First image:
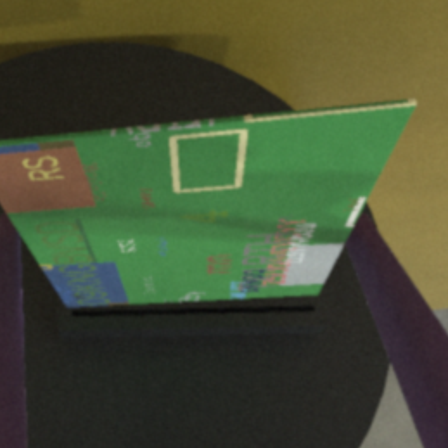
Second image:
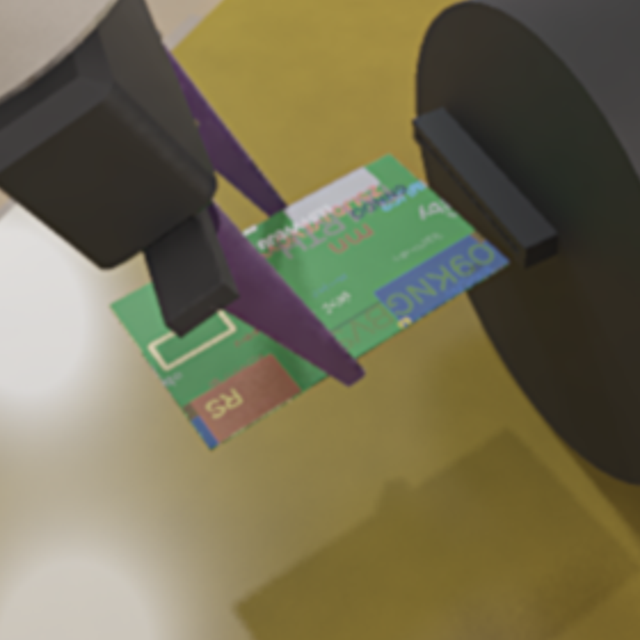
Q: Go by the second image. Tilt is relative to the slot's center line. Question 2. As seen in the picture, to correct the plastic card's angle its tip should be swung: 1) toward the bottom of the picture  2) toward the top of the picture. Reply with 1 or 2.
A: 1
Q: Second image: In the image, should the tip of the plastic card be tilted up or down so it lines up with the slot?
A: down
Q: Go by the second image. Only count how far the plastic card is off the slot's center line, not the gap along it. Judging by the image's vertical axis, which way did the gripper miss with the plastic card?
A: Down
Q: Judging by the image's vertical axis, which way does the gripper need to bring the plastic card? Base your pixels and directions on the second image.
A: Up
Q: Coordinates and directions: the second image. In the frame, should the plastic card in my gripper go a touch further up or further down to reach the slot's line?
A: up
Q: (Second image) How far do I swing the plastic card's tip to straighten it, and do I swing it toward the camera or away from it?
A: 3°, toward the camera
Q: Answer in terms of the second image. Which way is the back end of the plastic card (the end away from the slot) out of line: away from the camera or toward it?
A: Toward it
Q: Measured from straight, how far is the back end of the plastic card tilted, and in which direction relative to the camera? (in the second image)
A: 3°, toward the camera
